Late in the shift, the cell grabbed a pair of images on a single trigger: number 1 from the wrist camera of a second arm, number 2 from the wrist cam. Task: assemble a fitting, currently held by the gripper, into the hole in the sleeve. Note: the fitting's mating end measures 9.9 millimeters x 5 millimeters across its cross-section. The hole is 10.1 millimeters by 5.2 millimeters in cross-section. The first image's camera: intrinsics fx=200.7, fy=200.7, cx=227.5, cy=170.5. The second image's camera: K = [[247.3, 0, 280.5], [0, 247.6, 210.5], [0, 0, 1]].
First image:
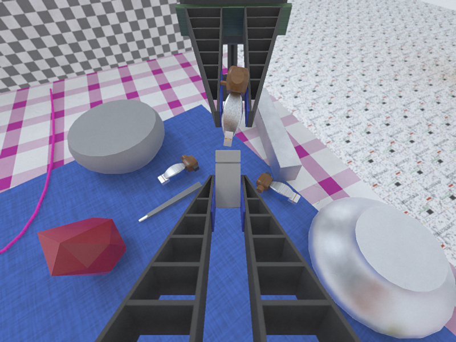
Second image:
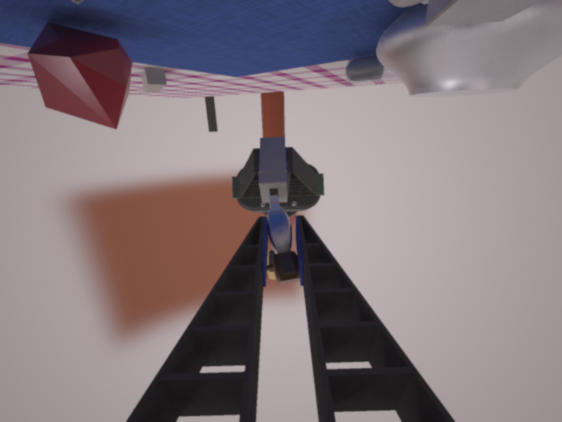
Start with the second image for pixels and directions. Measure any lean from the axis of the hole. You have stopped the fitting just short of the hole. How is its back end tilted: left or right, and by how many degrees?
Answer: Right, 9°
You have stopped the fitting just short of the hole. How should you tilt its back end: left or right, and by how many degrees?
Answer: Left, 9°
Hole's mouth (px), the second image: [273, 193]
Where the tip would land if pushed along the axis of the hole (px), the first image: [227, 150]
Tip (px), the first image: [227, 145]
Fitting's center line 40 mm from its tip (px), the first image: [237, 82]
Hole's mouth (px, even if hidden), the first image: [228, 150]
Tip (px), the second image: [273, 199]
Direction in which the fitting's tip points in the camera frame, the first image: [-0.16, 0.97, 0.16]
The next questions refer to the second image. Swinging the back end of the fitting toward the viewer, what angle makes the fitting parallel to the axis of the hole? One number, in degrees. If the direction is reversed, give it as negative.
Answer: +6
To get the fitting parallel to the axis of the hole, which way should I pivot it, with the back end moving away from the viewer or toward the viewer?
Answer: Toward
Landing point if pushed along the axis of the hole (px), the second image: [273, 194]
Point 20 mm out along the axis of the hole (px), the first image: [228, 120]
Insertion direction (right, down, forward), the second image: [-0.02, -0.86, 0.51]
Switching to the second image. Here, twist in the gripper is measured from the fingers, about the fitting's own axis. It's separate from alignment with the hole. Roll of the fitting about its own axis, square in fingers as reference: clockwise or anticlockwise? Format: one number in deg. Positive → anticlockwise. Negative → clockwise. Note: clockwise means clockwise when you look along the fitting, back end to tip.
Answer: -1
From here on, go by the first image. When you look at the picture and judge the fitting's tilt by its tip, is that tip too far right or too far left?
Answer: The tip is too far left.
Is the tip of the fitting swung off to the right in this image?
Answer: No.
